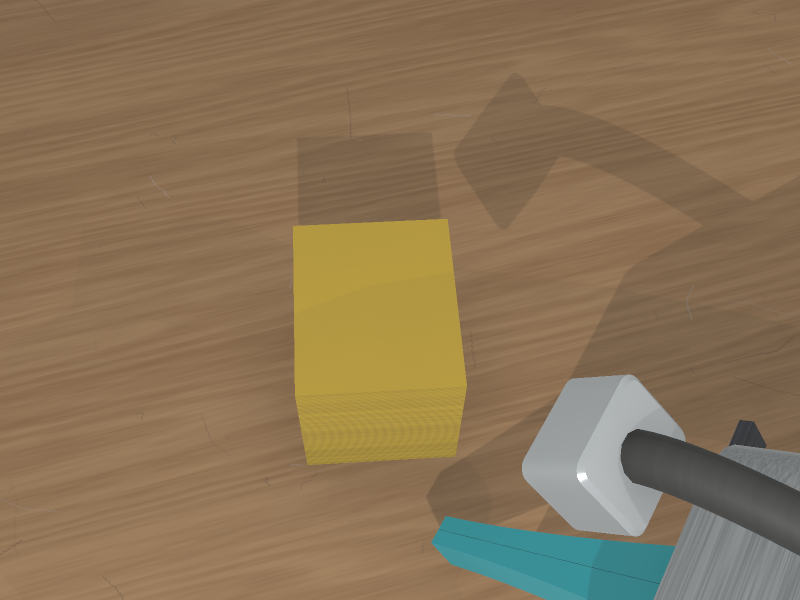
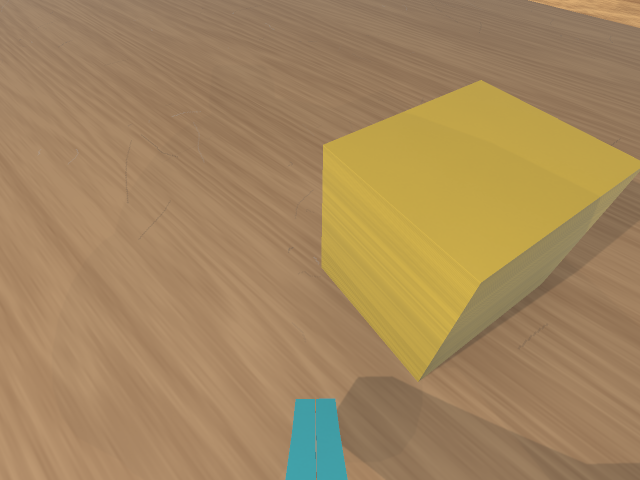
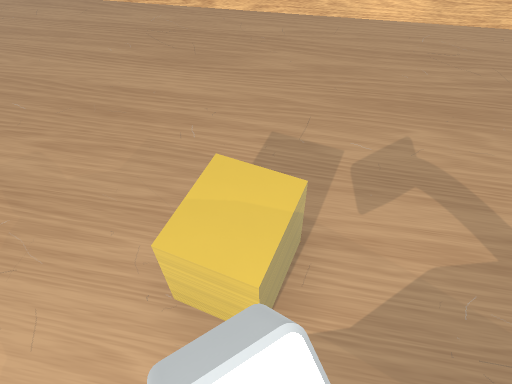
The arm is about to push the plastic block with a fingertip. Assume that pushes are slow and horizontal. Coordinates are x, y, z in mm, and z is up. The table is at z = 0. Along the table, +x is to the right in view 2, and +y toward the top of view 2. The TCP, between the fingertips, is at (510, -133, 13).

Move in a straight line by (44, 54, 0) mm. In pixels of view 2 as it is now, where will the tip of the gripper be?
(424, 276)

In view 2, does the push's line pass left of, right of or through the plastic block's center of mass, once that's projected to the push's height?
Through it

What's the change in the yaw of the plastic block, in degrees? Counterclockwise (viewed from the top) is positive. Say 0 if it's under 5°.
0
